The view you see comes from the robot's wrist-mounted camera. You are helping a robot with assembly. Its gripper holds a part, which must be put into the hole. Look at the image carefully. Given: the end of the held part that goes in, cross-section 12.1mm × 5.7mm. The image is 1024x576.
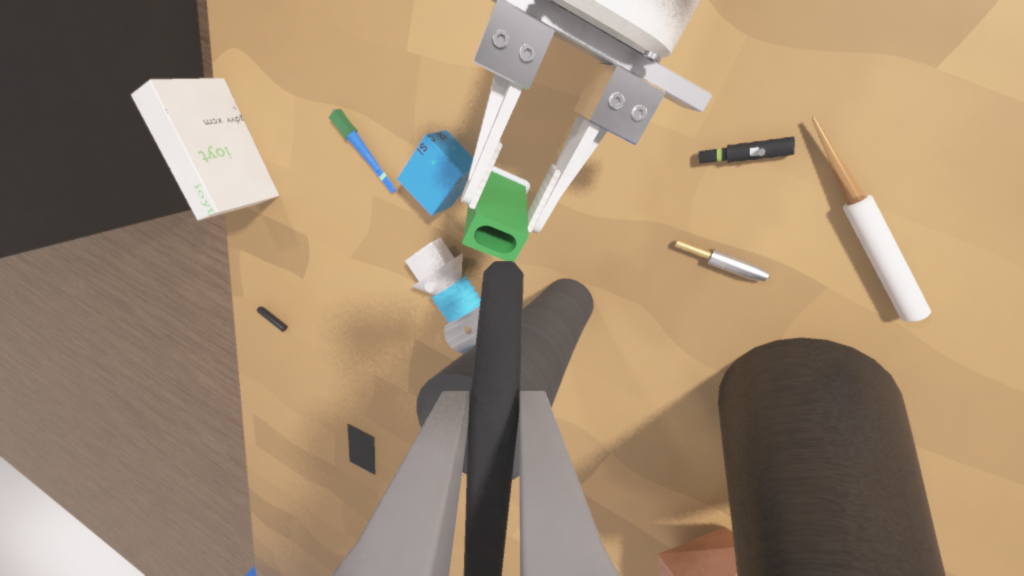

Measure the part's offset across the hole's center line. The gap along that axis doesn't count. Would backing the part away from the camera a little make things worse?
No
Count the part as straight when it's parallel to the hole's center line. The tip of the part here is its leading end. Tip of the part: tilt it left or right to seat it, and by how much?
Left by 2°
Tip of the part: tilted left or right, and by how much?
Right by 2°
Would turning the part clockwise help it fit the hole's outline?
Yes.
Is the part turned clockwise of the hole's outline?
No.
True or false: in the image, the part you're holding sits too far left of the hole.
False
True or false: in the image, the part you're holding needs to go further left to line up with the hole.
True
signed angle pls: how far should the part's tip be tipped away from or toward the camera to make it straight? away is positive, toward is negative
+12°
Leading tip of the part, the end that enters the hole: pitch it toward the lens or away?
Away
